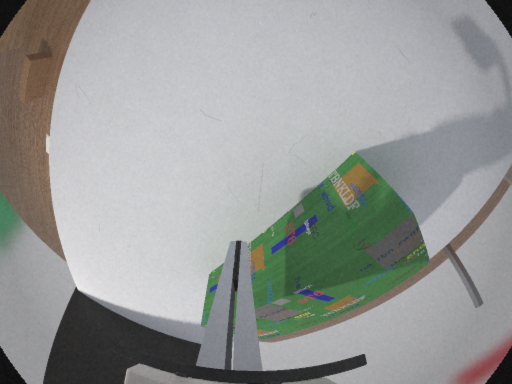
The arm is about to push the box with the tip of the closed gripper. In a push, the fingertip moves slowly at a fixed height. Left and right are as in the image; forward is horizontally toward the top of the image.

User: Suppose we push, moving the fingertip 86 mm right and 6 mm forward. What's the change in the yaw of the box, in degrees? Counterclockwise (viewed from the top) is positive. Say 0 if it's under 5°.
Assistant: -26

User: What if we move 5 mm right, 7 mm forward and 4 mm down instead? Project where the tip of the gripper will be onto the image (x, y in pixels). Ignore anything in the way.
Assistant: (246, 236)

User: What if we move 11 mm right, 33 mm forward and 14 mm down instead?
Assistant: (256, 192)

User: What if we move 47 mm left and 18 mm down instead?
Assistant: (179, 226)

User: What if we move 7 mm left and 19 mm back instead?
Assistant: (232, 263)

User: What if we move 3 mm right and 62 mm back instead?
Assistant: (247, 289)

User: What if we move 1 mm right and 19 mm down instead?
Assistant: (242, 226)

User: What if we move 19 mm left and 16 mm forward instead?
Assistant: (206, 230)
